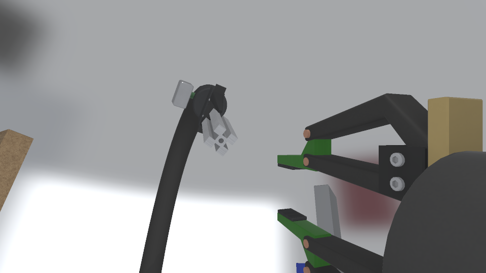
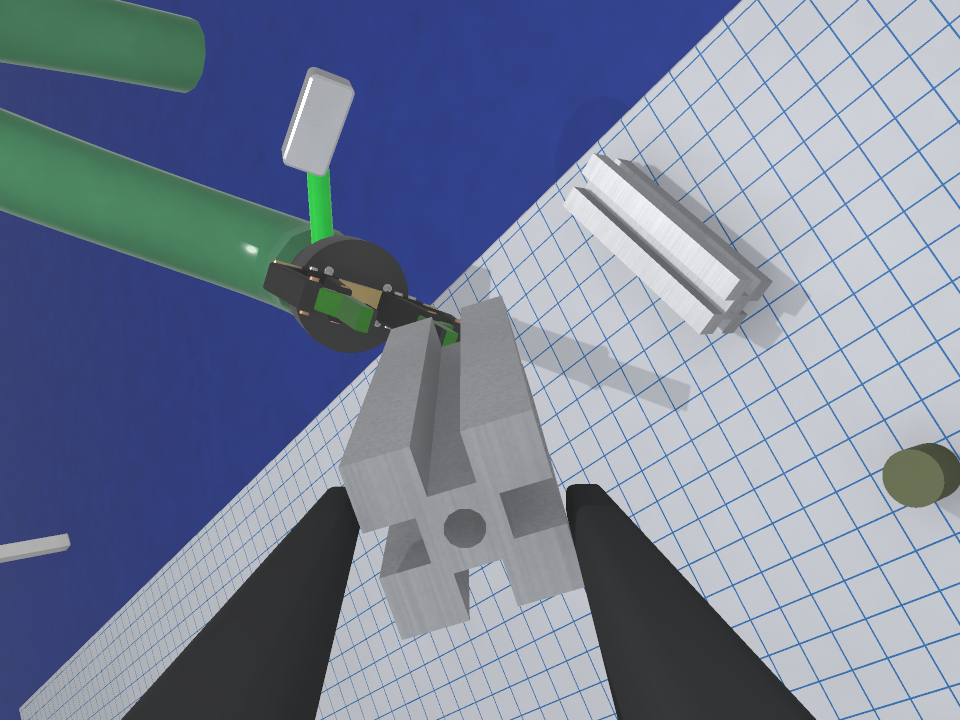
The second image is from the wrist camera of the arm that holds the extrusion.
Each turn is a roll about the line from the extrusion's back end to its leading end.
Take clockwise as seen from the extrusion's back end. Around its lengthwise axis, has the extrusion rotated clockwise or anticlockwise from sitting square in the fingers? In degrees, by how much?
17° anticlockwise
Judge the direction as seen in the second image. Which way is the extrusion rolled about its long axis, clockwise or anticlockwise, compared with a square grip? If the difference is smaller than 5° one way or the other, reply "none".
Anticlockwise
